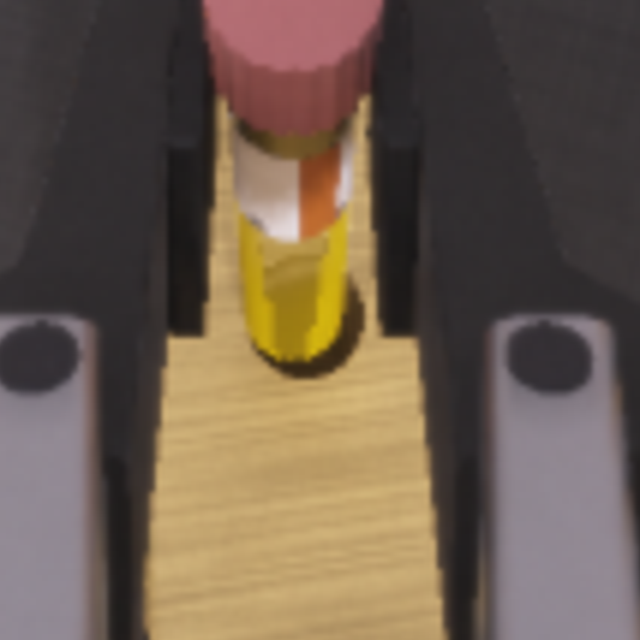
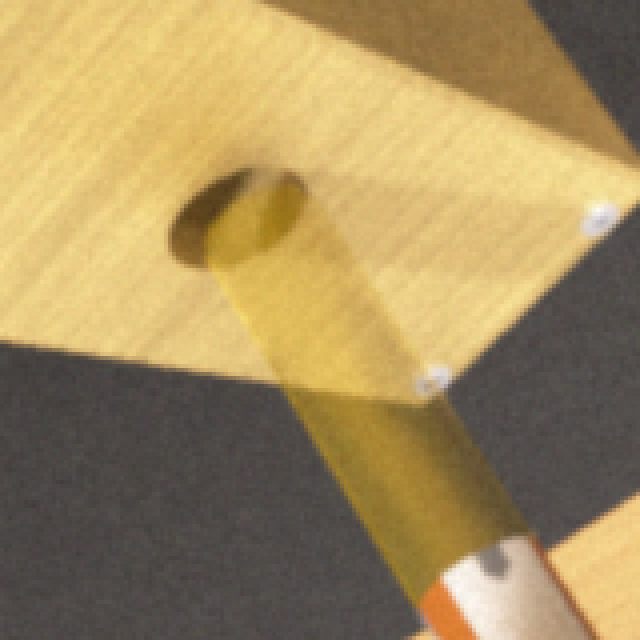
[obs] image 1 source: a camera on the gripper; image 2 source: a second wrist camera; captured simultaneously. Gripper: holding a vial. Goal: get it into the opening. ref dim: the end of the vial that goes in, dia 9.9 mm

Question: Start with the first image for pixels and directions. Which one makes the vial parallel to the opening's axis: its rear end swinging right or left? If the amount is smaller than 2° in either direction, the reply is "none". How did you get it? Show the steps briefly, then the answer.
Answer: Leading end at x=292, y=309
50 mm back along its center line: x=292, y=108
If it were straight, that would be at x=292, y=108
The difference has a component of 0.0 px left
At about 12.9 px/mm, that's 0.0 / 12.9 = 0.0 mm
Its rear end leans asin(0.0 / 50) = 0° that way
Answer: none
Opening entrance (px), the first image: x=305, y=315
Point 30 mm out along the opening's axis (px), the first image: x=307, y=208
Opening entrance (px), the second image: x=238, y=219
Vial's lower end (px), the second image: x=259, y=224
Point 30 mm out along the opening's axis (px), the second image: x=422, y=516
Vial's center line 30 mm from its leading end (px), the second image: x=445, y=524
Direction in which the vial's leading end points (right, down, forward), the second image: [-0.54, -0.77, 0.33]
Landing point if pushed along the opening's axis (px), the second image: x=249, y=209
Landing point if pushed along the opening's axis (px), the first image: x=292, y=314
